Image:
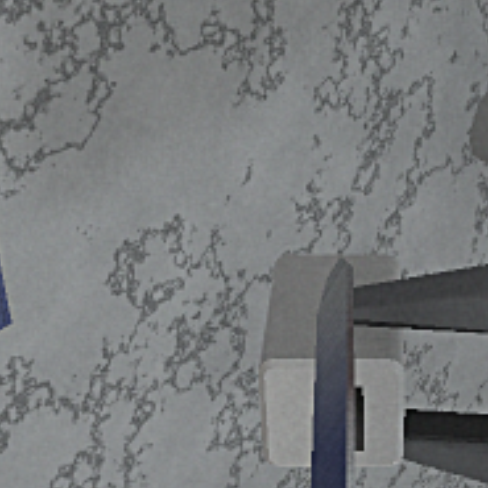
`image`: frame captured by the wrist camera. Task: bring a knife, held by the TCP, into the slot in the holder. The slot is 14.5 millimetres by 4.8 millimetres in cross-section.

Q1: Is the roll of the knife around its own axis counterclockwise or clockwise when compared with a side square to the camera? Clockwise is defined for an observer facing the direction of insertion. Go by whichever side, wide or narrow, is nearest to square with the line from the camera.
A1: Clockwise
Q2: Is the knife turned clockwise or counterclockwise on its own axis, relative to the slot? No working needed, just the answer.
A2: Clockwise
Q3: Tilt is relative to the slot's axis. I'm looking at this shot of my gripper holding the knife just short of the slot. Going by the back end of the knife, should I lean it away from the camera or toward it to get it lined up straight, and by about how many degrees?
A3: Toward the camera, 1.9°
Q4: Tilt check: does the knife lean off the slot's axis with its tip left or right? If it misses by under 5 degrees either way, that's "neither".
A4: neither
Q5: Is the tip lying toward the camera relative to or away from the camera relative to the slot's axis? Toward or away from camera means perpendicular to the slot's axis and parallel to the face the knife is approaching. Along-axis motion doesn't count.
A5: Toward
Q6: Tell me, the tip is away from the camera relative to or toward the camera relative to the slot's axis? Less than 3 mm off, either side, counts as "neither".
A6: Toward
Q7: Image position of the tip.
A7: [335, 268]
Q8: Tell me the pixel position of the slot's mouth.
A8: [350, 419]
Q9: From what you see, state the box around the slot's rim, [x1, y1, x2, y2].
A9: [337, 386, 363, 450]
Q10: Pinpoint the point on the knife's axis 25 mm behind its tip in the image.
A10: [334, 344]
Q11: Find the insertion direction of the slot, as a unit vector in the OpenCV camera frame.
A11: [-0.02, -0.55, 0.83]
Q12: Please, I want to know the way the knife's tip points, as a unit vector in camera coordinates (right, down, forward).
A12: [-0.04, -0.58, 0.82]
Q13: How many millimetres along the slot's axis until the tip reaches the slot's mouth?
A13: 0.2 mm
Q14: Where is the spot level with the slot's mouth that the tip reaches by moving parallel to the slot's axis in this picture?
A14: [335, 267]
